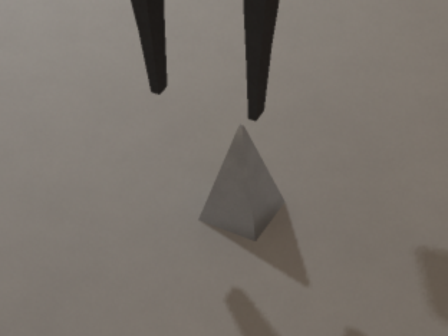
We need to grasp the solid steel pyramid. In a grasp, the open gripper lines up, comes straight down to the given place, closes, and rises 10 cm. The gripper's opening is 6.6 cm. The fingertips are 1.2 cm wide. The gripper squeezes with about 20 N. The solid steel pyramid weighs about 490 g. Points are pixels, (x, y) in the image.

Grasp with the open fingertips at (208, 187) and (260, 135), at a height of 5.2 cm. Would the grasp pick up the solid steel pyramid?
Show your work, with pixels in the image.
Way in: clear.
The fingers overlap it by 2.7 cm from their tips.
Width at the pads: 1.7 cm
Once gripped, the pads press on it about 15° from head-on.
Weight: about 490 g
Center of mass: (241, 189), 0.1 cm horizontally from the middle of where it's gripped
The pads can hold that.
Answer: Yes.
